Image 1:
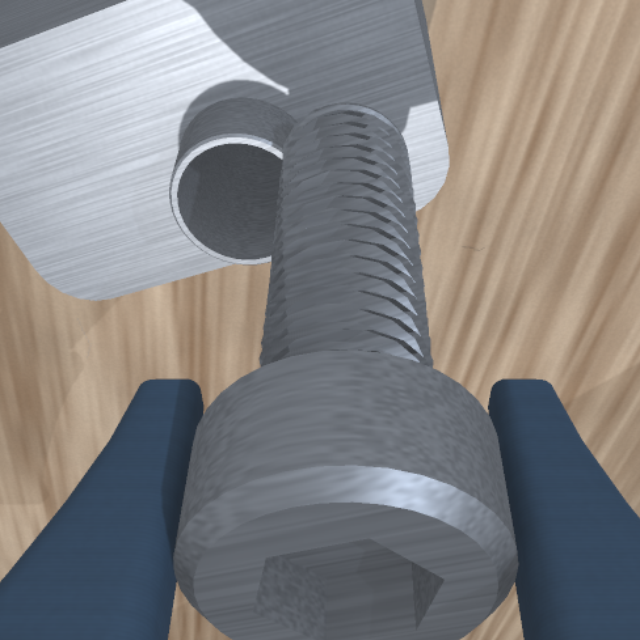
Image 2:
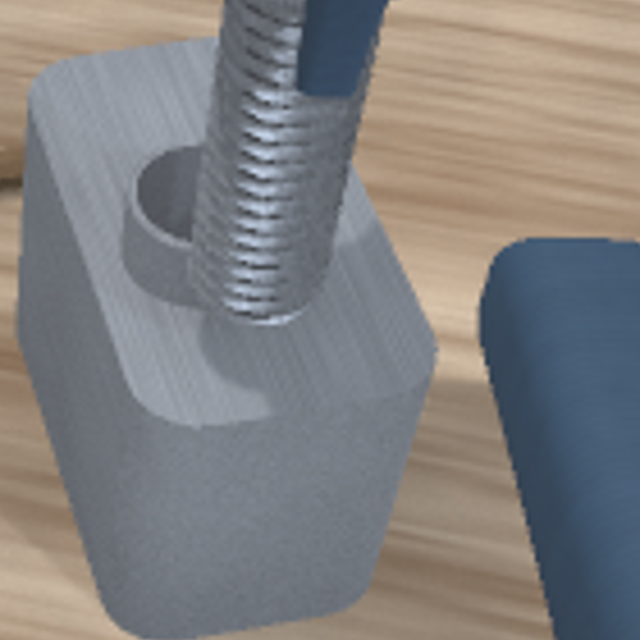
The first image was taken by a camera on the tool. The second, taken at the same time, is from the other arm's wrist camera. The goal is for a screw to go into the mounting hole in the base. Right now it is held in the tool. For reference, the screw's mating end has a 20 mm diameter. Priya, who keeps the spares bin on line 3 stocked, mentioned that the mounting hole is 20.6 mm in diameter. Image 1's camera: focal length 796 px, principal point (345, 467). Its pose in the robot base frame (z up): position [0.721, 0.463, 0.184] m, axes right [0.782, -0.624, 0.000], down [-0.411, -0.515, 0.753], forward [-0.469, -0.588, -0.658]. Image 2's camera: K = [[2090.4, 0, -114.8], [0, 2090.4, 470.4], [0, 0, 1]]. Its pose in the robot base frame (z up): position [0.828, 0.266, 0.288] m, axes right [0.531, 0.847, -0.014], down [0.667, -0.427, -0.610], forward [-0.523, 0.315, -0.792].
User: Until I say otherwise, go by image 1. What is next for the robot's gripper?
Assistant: Move the screw 15.5 mm to the left and 9.1 mm away from the viewer. Then push it straight in.
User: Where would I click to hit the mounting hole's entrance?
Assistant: (242, 205)
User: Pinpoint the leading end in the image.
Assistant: (345, 163)
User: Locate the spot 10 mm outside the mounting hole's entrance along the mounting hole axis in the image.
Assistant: (236, 240)
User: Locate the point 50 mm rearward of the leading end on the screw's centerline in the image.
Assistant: (345, 387)
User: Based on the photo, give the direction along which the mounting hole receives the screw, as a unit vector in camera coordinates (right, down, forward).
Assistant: [0.00, -0.75, 0.66]
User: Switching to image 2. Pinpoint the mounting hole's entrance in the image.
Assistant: (206, 193)
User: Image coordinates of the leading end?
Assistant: (254, 279)
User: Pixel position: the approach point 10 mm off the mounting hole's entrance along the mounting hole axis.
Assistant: (213, 143)
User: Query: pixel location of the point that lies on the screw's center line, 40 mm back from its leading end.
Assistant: (293, 63)
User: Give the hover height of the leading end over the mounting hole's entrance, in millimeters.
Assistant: 0.2 mm
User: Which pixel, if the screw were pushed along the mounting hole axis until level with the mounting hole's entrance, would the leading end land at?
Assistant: (253, 279)
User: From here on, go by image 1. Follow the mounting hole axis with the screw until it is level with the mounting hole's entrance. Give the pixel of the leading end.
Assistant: (345, 163)
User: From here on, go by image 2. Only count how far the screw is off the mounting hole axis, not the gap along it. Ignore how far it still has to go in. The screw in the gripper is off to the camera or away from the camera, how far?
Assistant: To the camera, 15.7 mm.
